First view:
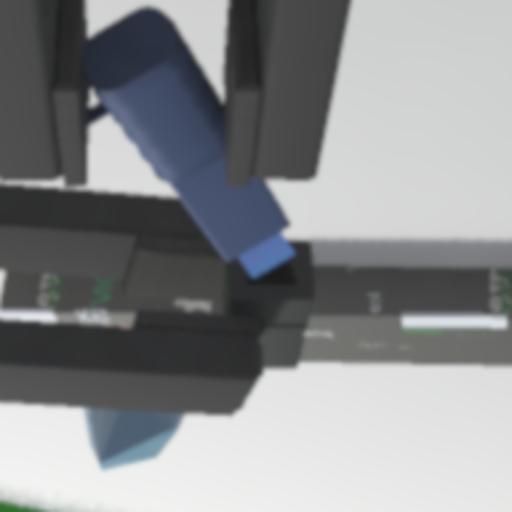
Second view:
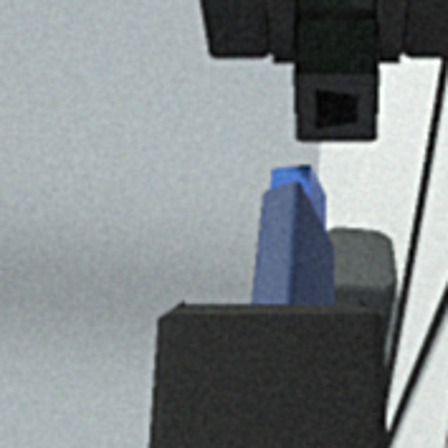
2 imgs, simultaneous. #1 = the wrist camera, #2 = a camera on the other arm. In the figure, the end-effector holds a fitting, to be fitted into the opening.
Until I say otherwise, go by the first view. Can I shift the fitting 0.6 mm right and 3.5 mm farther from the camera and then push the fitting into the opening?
No. Tilt the fitting's rear end 20.6° right and 4.7° farther from the camera, pivoting on its tip. Turn it 22.7° clockwise, as seen from its rear end. Then make that move, and guide it straight in.
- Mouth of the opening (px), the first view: (271, 269)
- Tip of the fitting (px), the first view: (268, 255)
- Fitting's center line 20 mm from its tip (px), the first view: (214, 175)
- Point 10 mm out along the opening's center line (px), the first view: (277, 231)
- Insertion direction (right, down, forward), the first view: [-0.02, 0.40, 0.92]
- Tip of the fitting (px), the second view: (301, 184)
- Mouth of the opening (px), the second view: (336, 109)
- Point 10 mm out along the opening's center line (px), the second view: (336, 191)
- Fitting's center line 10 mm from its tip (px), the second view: (297, 247)
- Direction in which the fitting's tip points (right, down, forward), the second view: [0.01, -0.59, 0.80]
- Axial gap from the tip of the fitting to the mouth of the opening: 10.2 mm
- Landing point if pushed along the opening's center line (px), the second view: (303, 101)
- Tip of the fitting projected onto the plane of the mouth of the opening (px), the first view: (262, 292)
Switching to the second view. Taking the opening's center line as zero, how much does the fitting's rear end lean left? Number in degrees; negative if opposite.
+1.1
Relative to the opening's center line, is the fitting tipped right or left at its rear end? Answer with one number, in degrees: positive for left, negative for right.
+1.1
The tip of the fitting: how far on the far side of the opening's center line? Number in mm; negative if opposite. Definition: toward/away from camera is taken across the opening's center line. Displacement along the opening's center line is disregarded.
-1.2
